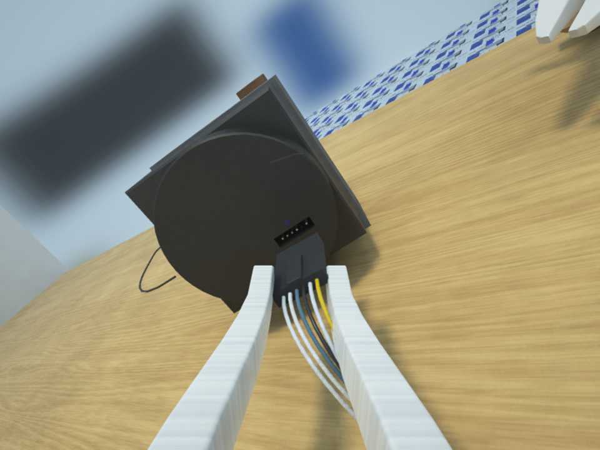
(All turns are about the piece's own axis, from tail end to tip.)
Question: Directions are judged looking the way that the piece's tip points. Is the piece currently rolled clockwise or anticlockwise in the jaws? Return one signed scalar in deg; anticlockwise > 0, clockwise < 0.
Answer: 31
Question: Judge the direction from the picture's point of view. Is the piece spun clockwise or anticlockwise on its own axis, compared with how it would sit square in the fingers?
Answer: Anticlockwise
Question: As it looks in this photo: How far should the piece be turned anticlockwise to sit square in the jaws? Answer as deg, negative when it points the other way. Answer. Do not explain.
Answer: -31
